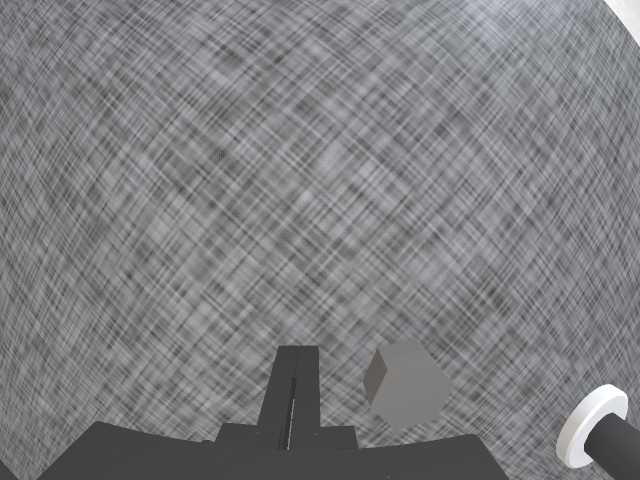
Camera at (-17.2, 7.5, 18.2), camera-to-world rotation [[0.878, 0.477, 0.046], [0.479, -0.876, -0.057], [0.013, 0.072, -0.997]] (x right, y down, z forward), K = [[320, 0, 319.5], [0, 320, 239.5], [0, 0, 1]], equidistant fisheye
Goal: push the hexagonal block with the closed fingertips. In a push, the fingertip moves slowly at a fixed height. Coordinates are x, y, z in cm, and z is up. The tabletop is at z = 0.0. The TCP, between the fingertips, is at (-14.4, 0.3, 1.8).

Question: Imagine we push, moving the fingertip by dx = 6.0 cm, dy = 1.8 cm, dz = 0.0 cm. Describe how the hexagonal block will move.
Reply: It slides, and turns clockwise by about 25° (seen from above).
